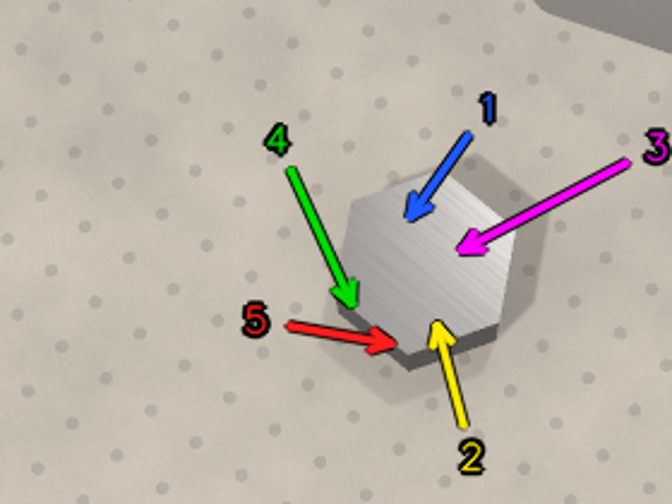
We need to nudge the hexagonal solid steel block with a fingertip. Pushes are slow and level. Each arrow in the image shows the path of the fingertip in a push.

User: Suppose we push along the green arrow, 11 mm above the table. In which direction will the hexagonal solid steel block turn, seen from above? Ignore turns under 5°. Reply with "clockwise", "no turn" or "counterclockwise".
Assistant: counterclockwise
